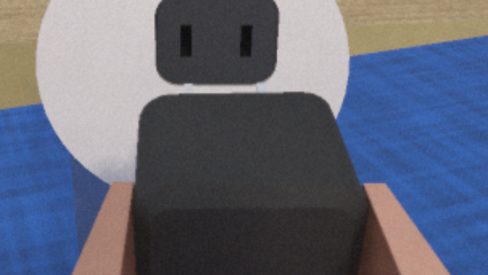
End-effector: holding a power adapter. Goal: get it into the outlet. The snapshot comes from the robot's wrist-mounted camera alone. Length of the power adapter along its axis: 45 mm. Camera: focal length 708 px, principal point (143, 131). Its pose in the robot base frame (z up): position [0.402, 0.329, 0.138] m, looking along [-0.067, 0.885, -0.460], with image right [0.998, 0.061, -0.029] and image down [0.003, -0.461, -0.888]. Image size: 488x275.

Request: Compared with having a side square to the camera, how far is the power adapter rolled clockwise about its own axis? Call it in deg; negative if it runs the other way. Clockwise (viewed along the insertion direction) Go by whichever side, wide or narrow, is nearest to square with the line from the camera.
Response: 8
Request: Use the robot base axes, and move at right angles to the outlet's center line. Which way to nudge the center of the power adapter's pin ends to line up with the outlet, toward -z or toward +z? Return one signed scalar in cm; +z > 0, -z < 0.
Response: 0.05
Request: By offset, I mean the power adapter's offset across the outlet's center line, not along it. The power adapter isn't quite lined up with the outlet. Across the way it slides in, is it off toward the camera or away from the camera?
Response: away
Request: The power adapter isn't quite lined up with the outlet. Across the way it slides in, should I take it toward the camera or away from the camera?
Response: toward
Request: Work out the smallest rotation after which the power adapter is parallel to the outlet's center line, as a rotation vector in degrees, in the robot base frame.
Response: [-5, 0, -2]
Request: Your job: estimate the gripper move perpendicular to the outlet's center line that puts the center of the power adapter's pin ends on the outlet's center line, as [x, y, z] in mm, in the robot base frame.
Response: [-0.6, 0.0, 0.5]
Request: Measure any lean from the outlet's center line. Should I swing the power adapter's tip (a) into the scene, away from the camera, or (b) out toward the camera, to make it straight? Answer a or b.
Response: a
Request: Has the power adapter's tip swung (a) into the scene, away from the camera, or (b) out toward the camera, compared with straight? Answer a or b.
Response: b
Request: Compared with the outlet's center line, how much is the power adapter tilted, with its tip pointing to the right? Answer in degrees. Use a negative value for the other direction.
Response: -1
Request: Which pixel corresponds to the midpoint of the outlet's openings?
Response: (216, 41)
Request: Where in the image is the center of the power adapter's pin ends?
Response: (223, 97)
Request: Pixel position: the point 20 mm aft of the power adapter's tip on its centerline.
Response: (232, 162)
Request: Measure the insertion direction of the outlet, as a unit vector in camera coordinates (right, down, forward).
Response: [0.06, -0.46, 0.89]
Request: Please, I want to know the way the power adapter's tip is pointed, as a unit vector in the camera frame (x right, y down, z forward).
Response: [0.03, -0.54, 0.84]
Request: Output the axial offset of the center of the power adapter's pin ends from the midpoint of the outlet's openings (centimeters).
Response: 2.76
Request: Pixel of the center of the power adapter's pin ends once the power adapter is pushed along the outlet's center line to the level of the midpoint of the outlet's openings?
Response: (218, 43)
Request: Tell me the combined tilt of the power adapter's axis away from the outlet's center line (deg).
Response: 6
